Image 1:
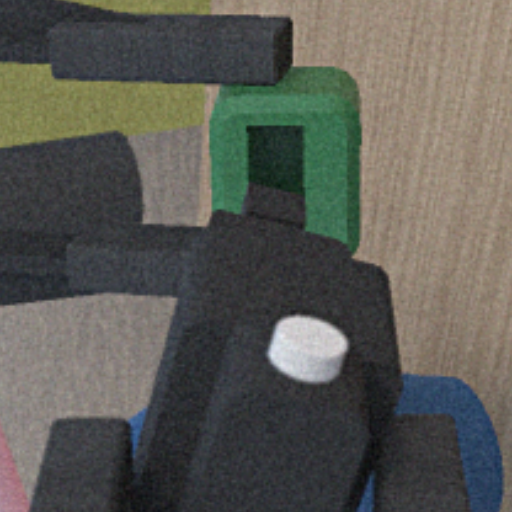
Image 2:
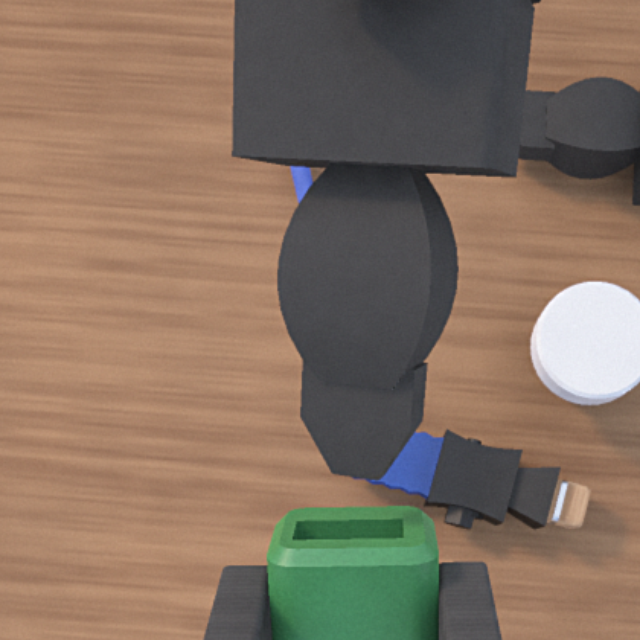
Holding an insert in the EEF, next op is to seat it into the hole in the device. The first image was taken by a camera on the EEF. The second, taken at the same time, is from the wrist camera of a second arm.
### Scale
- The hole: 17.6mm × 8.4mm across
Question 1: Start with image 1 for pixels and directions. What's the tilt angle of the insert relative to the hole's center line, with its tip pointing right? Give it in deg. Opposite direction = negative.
-3
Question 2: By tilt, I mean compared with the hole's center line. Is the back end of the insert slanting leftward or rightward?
It slants rightward.
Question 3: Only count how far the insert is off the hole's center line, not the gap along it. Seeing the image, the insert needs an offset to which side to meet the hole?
The right
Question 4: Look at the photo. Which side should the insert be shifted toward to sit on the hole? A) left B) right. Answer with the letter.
B
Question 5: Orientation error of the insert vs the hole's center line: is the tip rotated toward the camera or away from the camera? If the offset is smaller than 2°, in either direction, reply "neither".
Toward
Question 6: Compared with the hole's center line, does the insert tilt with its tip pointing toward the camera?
Yes
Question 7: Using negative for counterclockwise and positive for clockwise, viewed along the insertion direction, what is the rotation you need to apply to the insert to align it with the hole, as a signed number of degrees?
-17°
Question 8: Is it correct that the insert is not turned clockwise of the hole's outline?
No
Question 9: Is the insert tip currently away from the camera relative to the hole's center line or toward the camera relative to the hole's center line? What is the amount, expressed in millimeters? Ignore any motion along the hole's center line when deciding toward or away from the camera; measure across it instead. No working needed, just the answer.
Away, 2 mm
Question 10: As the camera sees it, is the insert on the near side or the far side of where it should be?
the far side
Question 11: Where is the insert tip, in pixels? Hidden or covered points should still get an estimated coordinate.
(261, 217)
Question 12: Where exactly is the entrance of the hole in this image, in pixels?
(276, 183)
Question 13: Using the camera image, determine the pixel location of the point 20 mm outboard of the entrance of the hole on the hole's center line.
(270, 230)
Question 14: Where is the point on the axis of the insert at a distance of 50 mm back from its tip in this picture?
(253, 405)
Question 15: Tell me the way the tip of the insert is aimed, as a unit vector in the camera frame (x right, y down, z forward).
[0.03, -0.48, 0.88]
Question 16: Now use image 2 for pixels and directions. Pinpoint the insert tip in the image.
(358, 474)
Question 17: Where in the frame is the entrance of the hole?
(348, 529)
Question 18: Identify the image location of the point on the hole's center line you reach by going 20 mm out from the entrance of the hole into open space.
(344, 408)
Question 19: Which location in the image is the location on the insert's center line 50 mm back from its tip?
(380, 128)
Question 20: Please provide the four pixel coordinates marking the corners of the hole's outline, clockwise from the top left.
(296, 520), (402, 519), (404, 538), (292, 540)
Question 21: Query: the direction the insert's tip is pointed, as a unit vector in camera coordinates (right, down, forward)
[-0.06, 0.95, 0.31]
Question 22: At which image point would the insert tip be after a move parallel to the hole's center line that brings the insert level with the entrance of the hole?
(360, 533)
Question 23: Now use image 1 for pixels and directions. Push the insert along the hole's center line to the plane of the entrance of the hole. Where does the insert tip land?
(265, 195)
